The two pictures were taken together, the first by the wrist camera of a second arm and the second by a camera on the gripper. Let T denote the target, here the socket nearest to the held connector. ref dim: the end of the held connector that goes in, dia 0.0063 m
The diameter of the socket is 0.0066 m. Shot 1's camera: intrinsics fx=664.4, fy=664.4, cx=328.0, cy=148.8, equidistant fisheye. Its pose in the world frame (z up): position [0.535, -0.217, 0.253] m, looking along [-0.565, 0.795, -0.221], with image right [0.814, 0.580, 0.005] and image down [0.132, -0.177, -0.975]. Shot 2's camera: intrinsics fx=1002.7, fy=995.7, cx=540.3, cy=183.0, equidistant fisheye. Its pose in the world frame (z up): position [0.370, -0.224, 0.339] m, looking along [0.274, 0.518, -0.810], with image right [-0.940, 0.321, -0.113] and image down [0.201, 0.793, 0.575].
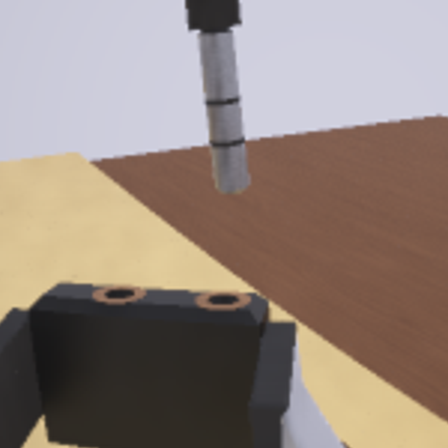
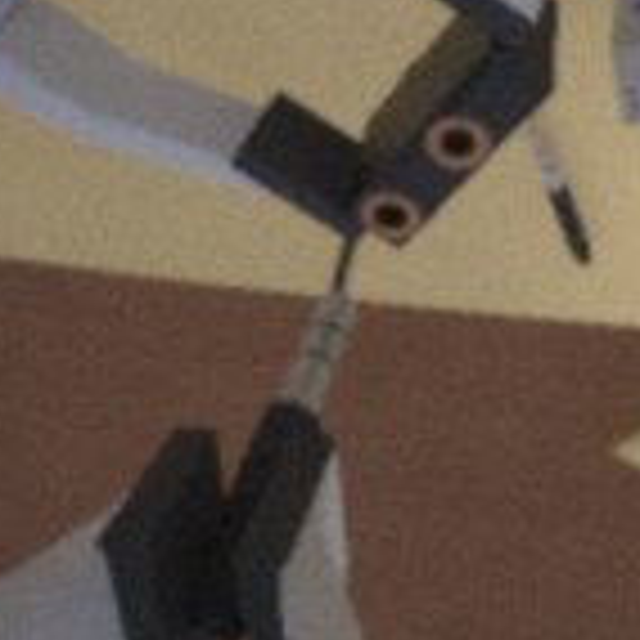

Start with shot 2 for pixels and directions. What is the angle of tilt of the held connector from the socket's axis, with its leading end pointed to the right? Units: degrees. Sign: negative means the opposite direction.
5
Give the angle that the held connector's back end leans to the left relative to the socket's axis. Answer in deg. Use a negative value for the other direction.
5
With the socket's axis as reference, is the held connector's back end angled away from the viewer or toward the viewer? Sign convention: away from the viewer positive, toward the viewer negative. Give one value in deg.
-7
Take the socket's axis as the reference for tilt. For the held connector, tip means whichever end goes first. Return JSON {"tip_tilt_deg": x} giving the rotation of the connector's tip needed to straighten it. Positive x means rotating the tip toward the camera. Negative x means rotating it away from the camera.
{"tip_tilt_deg": 7}
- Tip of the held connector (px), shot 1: (233, 190)
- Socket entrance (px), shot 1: (223, 299)
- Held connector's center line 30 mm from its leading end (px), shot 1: (214, 27)
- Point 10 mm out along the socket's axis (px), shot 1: (221, 251)
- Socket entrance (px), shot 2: (390, 216)
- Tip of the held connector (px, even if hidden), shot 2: (339, 302)
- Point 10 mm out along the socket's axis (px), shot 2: (383, 252)
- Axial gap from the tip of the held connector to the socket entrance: 23.0 mm
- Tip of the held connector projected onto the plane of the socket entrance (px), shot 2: (361, 215)
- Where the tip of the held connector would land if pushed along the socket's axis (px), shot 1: (236, 308)
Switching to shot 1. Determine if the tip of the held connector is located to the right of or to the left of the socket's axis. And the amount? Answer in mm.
Right, 2.5 mm
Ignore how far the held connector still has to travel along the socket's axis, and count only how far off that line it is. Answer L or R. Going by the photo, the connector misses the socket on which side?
R
